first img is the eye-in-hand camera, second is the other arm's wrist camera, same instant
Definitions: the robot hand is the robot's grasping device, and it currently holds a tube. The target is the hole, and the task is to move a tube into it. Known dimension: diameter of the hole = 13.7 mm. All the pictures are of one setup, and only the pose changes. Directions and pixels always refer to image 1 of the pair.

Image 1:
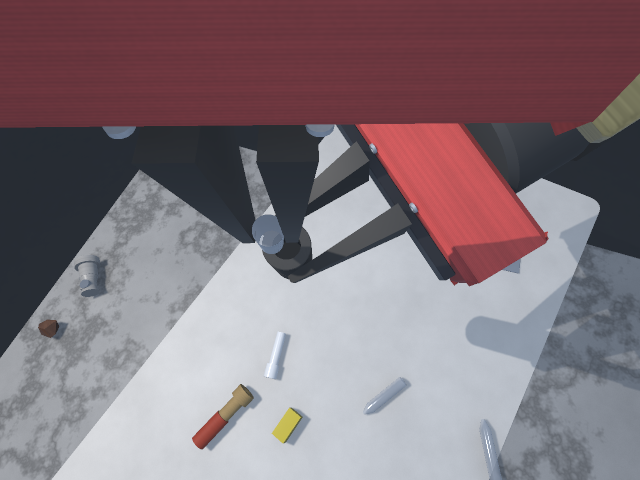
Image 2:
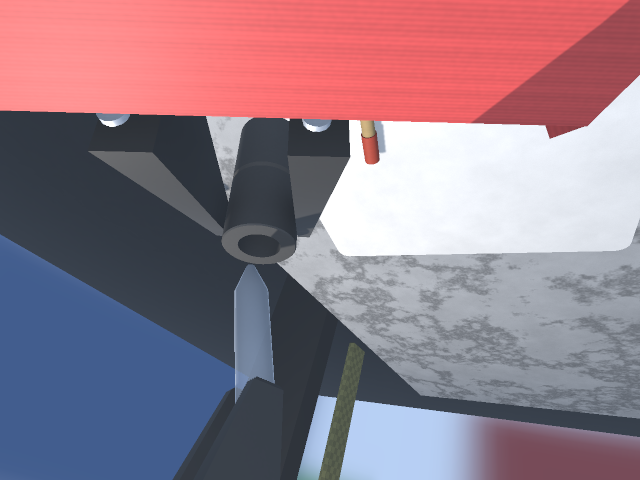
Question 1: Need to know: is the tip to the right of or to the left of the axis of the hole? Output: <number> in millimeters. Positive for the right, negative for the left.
-6.4
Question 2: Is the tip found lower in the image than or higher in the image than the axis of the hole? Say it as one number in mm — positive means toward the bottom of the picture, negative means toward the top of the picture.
0.2
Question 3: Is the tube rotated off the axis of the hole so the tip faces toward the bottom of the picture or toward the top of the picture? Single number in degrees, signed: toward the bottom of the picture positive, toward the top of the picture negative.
-5.9
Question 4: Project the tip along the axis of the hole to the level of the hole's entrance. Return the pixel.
[273, 245]
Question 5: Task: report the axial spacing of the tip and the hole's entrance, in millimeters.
4.3

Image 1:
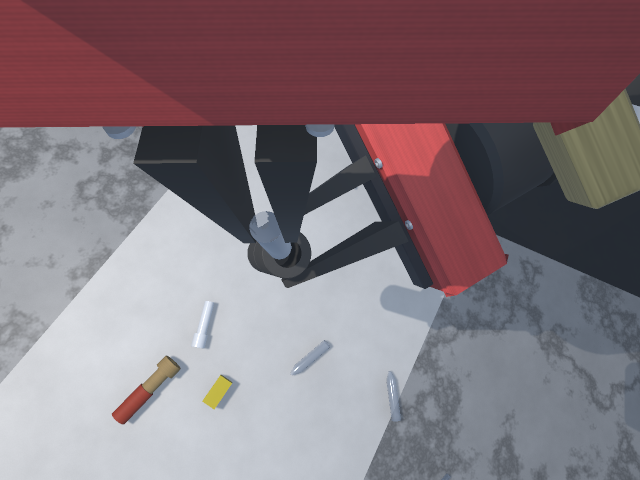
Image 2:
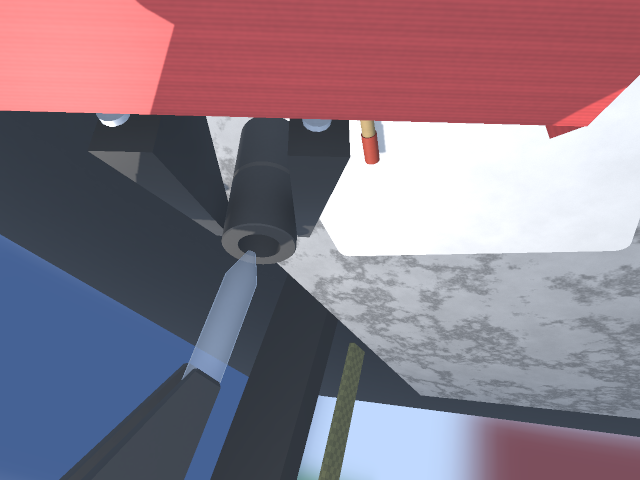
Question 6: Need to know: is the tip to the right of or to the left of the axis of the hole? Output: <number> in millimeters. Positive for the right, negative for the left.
-3.1
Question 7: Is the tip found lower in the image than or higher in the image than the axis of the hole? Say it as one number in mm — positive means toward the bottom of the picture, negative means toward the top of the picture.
-1.2
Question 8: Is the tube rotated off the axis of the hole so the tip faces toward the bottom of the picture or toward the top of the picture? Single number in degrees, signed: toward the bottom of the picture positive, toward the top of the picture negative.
8.1
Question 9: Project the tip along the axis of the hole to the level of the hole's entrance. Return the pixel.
[281, 250]
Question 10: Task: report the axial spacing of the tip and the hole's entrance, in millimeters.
1.0

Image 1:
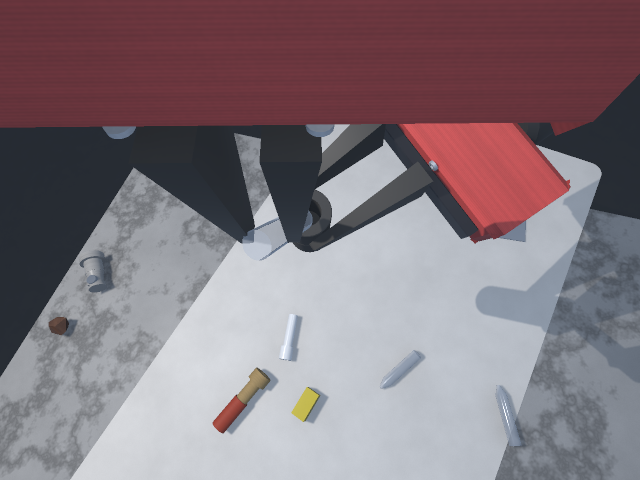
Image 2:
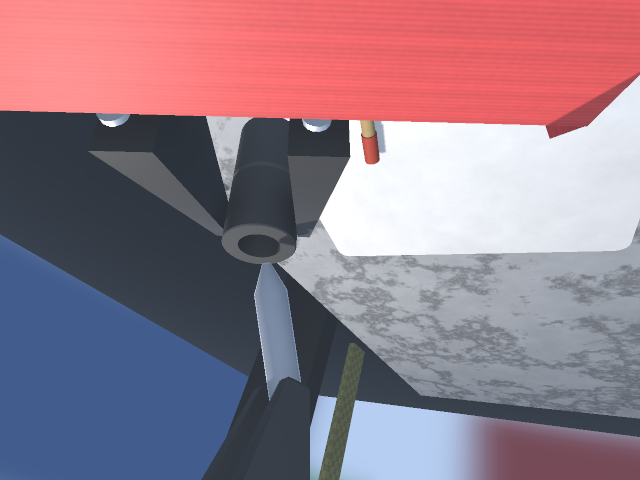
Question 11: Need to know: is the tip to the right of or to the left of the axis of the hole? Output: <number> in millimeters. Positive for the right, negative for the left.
0.6
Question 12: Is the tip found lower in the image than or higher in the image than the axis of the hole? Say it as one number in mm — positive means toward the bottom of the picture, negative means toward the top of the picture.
2.7
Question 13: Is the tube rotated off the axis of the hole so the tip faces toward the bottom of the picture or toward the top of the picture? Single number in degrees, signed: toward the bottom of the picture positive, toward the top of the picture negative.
-24.4
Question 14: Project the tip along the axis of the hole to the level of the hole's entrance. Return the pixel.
[308, 217]
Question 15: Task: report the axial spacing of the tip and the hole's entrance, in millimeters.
5.5
